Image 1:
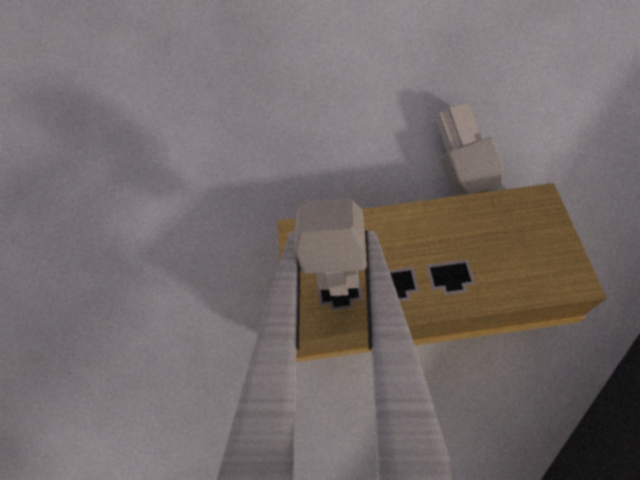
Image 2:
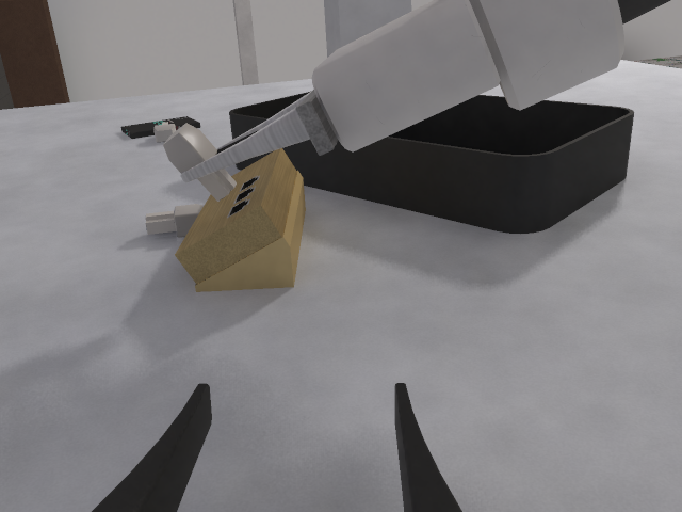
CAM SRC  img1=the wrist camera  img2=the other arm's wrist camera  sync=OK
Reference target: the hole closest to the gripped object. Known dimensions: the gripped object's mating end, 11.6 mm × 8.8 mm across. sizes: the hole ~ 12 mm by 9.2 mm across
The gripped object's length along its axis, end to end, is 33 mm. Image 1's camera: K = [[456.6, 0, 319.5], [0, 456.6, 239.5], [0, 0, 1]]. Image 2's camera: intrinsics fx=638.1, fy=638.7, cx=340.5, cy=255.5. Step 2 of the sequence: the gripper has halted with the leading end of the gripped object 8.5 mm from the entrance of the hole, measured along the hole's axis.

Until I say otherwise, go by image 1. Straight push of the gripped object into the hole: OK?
Not yet. Swing the gripped object's tail end 5 degrees right and 6 degrees toward the camera, pivoting on its tip. Turn it 7 degrees counterclockwise, as seen from its tail end. Then slide it straight in.
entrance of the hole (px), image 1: (339, 289)
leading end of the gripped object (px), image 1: (339, 279)
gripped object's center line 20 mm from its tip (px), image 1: (331, 243)
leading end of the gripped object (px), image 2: (226, 192)
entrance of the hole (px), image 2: (237, 208)
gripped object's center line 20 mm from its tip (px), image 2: (195, 157)
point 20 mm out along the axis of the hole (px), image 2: (211, 170)
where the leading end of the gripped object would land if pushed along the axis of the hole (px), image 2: (237, 208)
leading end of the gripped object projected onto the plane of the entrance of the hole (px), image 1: (339, 290)
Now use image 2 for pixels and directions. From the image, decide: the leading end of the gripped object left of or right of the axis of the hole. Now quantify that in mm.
right, 0.1 mm
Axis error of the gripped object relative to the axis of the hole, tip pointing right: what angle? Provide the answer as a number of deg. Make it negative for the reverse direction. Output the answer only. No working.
7
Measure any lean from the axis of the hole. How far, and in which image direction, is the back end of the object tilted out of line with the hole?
7° to the left
